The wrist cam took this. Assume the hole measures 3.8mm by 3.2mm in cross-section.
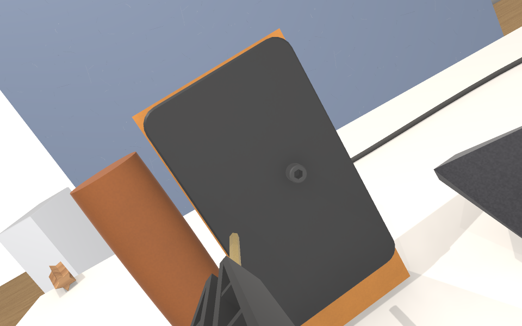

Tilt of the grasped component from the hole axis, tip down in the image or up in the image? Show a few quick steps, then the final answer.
Tip at [234, 236]
20 mm back along its center line: [235, 257]
If it were straight, that would be at [246, 259]
The difference has a component of 2.6 px up in the image
At about 3.19 px/mm, that's 2.6 / 3.19 = 0.8 mm
Its back end leans asin(0.8 / 20) = 2° that way, so its tip points down in the image
Answer: down
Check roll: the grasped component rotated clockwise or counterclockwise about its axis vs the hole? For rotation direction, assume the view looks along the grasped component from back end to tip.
counterclockwise
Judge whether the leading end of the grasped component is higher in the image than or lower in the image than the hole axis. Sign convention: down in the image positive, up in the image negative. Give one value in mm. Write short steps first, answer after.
Tip at [234, 236], hole at [298, 174]
Gap along the axis ≈ 6.4 mm
Pushed straight in, it lands at [231, 230]
Its miss has a component of 52.0 px down in the image
Scale that way ≈ 2.64 px/mm
Offset = 52.0 / 2.64 = 19.7 mm
Answer: 19.7
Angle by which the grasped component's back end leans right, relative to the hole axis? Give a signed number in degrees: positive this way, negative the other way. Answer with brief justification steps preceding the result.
Tip at [234, 236]
20 mm back along its center line: [235, 257]
If it were straight, that would be at [246, 259]
The difference has a component of 11.5 px left
At about 3.32 px/mm, that's 11.5 / 3.32 = 3.5 mm
Its back end leans asin(3.5 / 20) = 10° that way, so its tip points right
Answer: -10
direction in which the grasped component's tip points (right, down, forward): [-0.08, -0.12, 0.99]
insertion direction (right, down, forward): [-0.25, -0.16, 0.96]
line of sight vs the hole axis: 23°
